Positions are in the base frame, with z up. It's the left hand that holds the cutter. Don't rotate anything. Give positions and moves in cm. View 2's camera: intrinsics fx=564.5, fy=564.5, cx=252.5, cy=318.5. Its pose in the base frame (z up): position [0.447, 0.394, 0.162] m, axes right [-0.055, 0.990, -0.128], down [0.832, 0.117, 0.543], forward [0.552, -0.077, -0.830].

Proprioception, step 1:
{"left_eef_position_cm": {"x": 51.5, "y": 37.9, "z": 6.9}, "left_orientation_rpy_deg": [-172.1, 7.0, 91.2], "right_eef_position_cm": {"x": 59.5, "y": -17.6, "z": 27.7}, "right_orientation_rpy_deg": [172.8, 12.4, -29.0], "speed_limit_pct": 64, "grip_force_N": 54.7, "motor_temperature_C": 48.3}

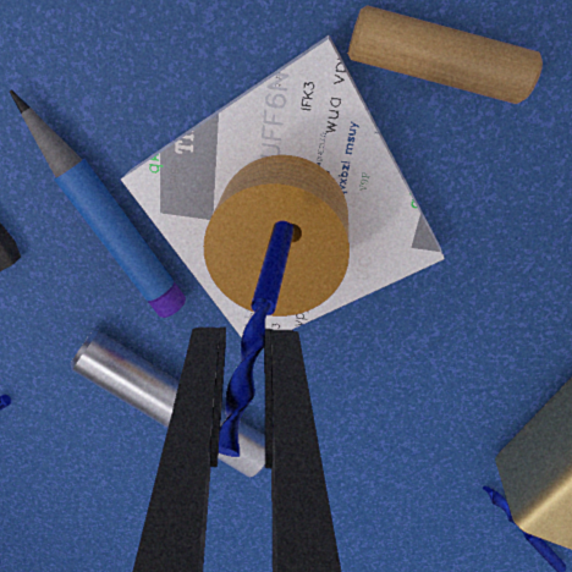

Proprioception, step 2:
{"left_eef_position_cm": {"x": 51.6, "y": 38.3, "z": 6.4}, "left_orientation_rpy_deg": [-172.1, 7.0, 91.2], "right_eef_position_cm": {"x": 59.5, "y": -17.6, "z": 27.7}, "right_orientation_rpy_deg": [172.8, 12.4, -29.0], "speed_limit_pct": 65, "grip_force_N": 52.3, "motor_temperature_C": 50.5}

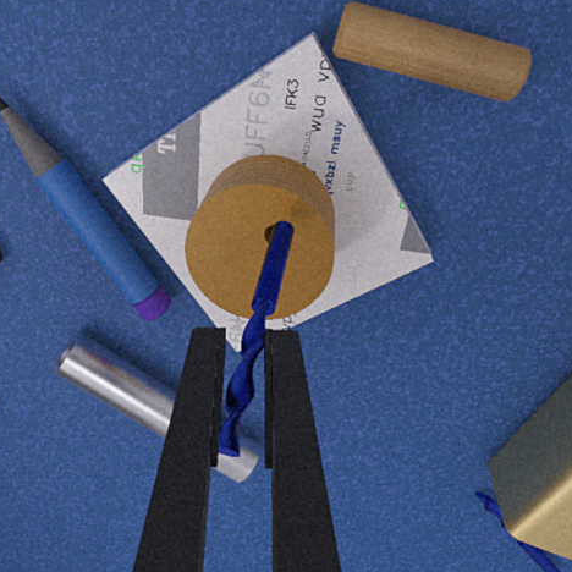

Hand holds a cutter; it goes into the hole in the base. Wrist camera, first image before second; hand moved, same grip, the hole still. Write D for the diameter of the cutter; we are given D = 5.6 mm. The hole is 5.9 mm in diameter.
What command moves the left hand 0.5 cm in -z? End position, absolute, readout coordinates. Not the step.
{"x": 51.6, "y": 38.3, "z": 5.9}

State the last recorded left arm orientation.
[-172.1, 7.0, 91.2]

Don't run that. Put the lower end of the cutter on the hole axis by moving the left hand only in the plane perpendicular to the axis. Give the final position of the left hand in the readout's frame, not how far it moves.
{"x": 52.1, "y": 38.0, "z": 6.4}
